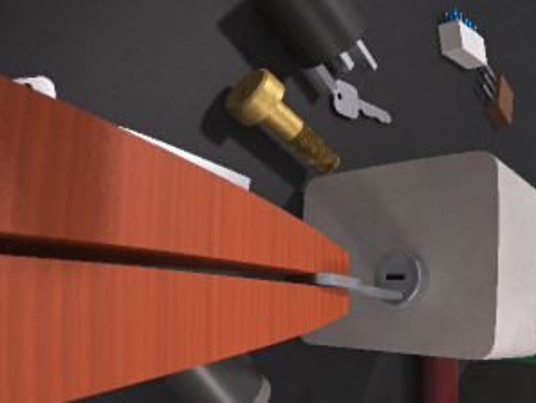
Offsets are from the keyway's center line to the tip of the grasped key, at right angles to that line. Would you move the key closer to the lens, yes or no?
No

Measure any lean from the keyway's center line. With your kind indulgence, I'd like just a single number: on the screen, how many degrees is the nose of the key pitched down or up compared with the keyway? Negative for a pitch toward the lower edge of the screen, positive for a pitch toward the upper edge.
-2°

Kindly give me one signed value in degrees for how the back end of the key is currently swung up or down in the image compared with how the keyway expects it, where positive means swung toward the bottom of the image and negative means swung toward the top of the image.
-2°

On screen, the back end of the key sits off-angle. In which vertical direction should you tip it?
Down

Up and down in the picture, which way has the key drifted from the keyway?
Down
